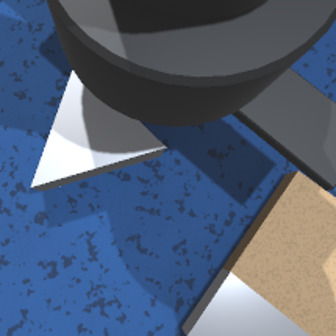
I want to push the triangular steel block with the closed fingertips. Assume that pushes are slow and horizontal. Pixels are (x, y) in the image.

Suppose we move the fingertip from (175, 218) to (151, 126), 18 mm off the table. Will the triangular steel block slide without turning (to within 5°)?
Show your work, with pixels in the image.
In the image, it goes mostly up.
The center of mass is at (93, 135).
The push's line passes right of the center of mass.
Pushing up, right of the center of mass, turns it counterclockwise.
Answer: No.
